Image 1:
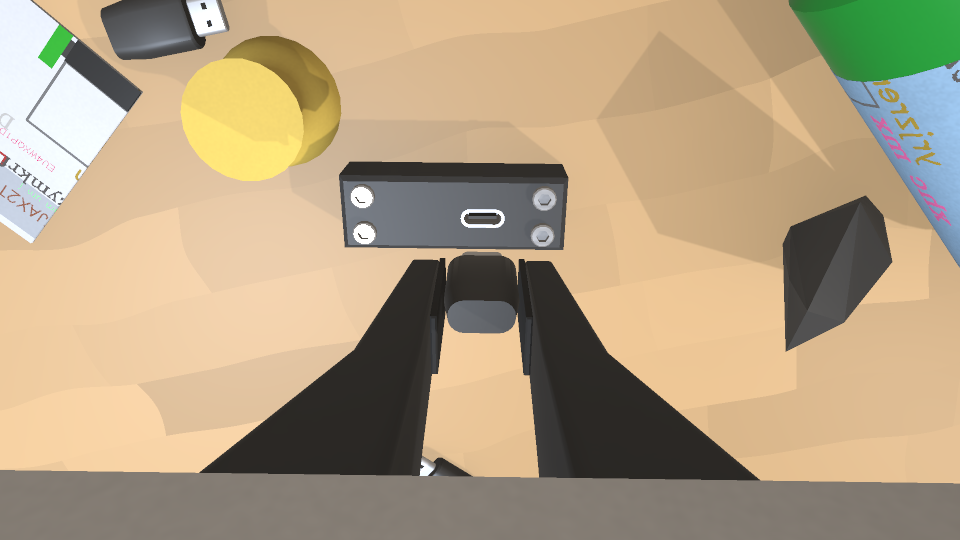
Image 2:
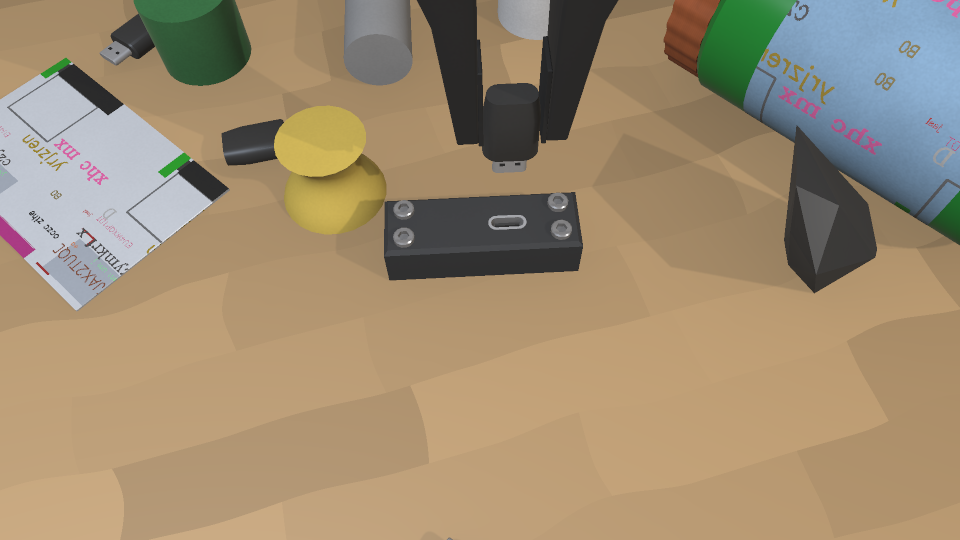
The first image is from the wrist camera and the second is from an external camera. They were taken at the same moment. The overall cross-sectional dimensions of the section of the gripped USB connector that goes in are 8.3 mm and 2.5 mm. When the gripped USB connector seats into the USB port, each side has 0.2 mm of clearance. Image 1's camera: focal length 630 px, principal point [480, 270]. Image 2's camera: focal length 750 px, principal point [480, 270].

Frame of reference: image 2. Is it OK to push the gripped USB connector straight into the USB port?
Yes. It's lined up and straight, so slide it straight in.
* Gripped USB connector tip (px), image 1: [481, 257]
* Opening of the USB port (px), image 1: [482, 218]
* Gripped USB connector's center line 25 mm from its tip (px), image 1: [481, 315]
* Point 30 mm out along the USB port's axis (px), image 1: [482, 269]
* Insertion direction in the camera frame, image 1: [0.01, -0.40, 0.92]
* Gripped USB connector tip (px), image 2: [509, 169]
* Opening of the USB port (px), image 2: [507, 222]
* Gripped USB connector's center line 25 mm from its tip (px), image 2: [512, 96]
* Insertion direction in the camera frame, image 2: [0.01, 0.51, 0.86]
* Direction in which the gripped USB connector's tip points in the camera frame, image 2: [0.01, 0.51, 0.86]
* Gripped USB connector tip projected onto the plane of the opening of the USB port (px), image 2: [507, 222]
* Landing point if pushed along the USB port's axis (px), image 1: [482, 219]
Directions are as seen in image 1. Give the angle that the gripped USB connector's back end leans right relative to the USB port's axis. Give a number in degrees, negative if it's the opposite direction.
0
